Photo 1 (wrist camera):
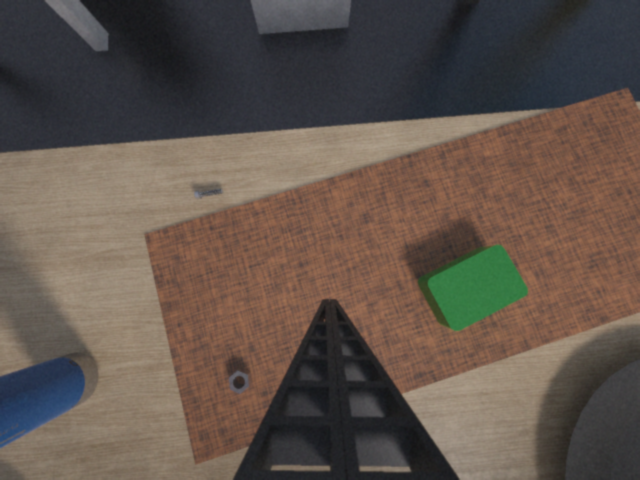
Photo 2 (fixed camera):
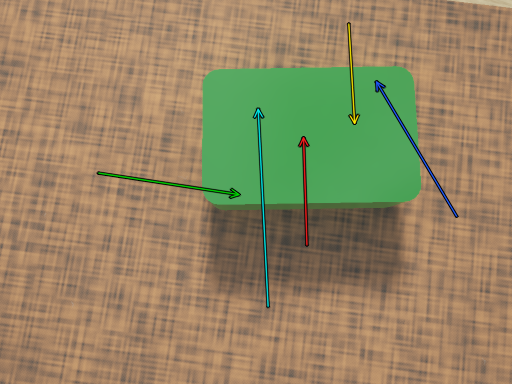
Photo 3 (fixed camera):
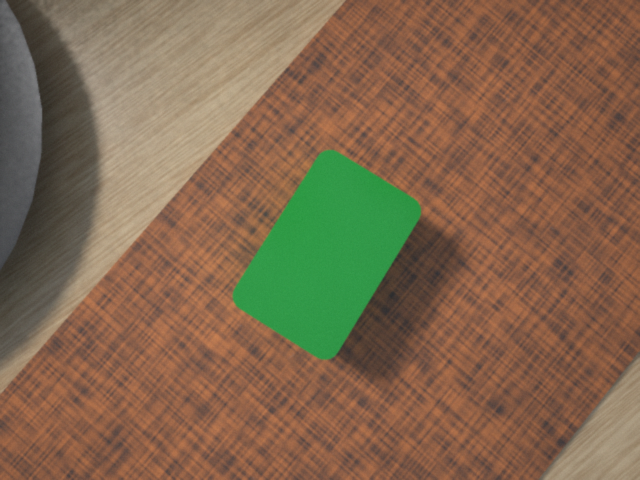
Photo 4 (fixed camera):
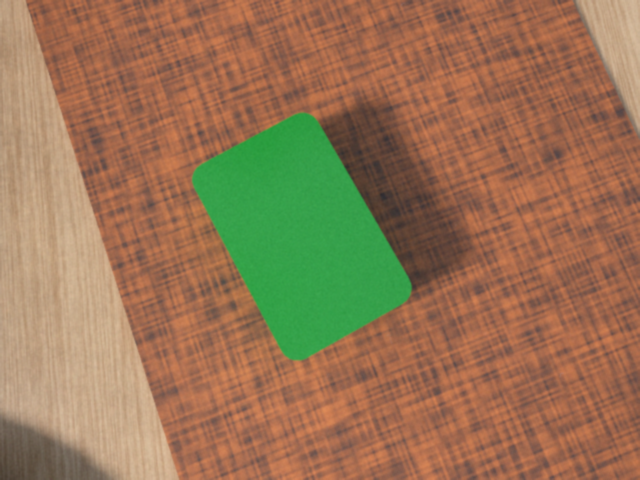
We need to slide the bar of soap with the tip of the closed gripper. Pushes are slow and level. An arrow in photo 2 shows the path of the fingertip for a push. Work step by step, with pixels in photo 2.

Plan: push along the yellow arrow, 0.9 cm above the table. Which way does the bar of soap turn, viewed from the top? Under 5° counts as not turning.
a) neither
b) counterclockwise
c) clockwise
Center of mass: [306, 141]
Path: [348, 23] to [354, 123]
Looking along the push, its line passes 2.3 cm left of the center of mass.
Pushing on the left turns it clockwise.
Answer: c
